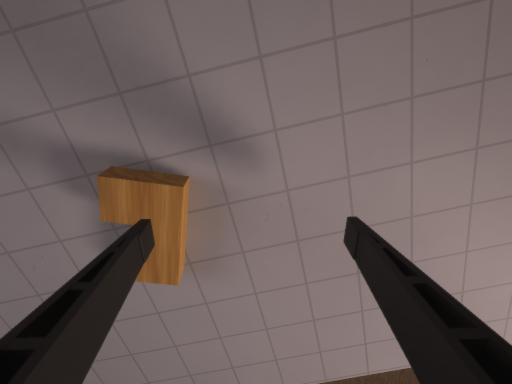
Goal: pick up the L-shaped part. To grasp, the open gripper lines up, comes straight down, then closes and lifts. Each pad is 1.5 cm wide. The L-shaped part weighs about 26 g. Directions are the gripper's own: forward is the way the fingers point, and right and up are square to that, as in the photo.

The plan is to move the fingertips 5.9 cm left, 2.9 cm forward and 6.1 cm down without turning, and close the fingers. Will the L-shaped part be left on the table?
Yes.

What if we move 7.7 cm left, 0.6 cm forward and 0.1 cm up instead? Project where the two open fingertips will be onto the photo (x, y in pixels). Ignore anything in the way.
(9, 225) and (199, 223)

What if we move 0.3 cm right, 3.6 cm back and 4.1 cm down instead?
(147, 352) and (365, 347)

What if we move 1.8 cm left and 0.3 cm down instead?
(119, 238) and (310, 235)

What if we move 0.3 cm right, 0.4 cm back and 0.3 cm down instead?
(158, 240) and (352, 238)
